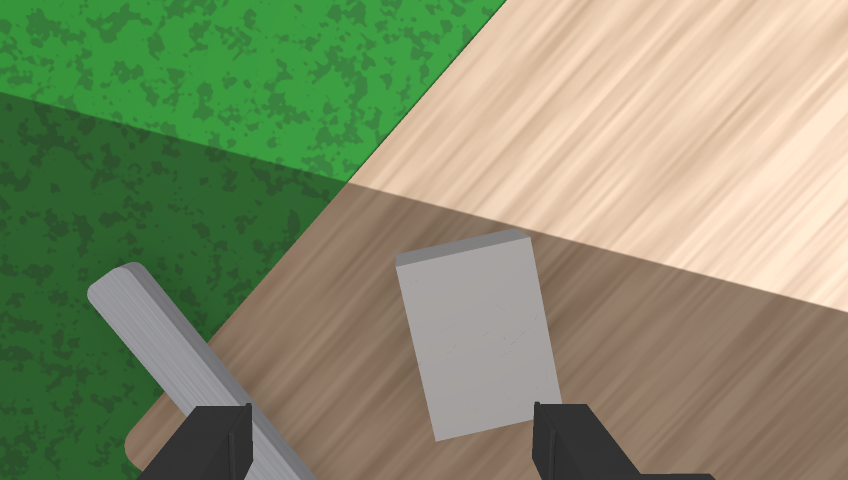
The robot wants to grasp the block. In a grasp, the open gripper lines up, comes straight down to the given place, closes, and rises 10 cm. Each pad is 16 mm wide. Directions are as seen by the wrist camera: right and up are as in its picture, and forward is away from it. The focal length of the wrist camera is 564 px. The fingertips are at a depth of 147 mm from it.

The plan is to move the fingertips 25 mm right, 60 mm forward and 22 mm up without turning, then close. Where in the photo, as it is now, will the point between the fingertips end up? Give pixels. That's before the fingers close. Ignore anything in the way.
[471, 315]

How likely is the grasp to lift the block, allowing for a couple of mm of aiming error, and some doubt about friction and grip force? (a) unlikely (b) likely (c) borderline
c

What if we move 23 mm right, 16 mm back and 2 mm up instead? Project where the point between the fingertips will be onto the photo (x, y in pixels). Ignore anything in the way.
[488, 445]

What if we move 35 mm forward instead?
[400, 394]
